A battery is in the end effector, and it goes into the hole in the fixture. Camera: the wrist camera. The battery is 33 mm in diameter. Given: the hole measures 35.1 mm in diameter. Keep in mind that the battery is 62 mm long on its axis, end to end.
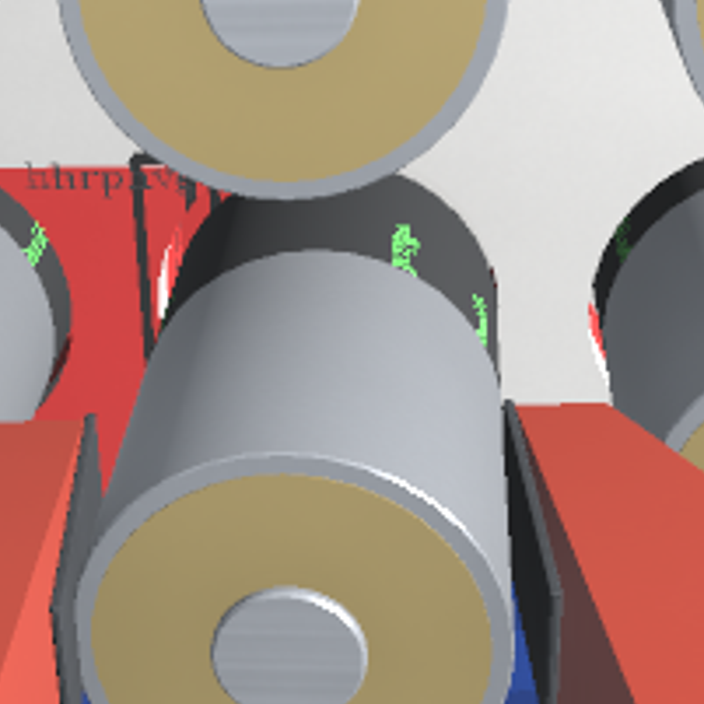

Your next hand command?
Move the battery 0.8 mm left. Then slide it straight in.
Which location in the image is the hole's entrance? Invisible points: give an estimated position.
x=326, y=307
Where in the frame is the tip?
x=333, y=312
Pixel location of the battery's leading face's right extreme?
x=494, y=333
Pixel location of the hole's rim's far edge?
x=306, y=454
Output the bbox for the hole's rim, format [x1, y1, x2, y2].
[159, 146, 496, 455]
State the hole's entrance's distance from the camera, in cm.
19.4 cm
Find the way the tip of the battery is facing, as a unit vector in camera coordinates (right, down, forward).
[0.10, -0.48, 0.87]
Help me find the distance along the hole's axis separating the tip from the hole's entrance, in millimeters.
1.5 mm
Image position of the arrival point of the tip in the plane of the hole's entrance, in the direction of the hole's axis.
x=334, y=306
